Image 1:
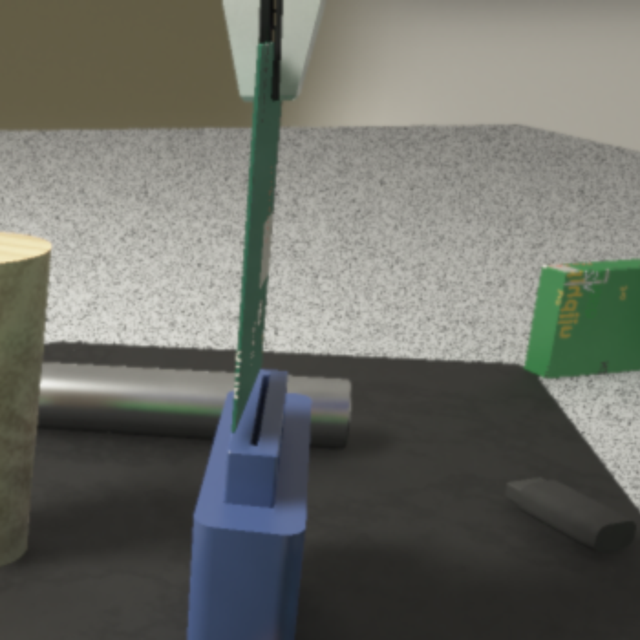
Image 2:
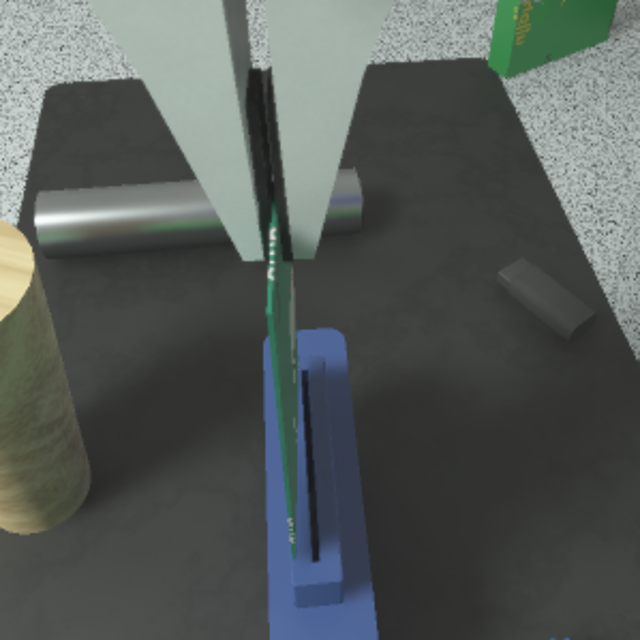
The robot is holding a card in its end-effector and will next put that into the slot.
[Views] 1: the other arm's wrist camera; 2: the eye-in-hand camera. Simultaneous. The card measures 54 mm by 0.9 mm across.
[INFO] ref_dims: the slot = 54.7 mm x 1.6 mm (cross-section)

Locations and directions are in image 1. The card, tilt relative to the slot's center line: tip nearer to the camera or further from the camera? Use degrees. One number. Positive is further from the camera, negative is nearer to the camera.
0.0
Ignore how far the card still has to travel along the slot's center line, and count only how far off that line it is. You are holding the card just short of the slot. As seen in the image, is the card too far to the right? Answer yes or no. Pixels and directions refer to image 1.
No
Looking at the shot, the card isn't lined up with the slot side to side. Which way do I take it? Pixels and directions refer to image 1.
Right
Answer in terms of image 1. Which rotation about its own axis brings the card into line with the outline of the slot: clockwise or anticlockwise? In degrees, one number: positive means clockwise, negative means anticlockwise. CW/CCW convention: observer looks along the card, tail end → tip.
-3.3
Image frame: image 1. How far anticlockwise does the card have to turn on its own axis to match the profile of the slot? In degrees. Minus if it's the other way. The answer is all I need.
3.3
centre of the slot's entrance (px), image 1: [260, 406]
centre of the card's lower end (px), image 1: [247, 397]
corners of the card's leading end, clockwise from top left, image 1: [257, 367], [261, 368], [235, 431], [232, 431]
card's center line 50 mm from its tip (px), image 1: [262, 201]
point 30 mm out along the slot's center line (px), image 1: [269, 293]
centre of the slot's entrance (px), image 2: [309, 456]
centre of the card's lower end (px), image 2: [295, 454]
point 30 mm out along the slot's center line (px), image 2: [305, 387]
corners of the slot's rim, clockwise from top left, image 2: [301, 372], [307, 372], [319, 557], [312, 558]
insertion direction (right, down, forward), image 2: [-0.03, 0.69, 0.72]
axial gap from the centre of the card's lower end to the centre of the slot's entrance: 2.7 mm
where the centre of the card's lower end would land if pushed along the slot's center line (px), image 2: [296, 460]
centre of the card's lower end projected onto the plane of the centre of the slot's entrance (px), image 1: [247, 406]
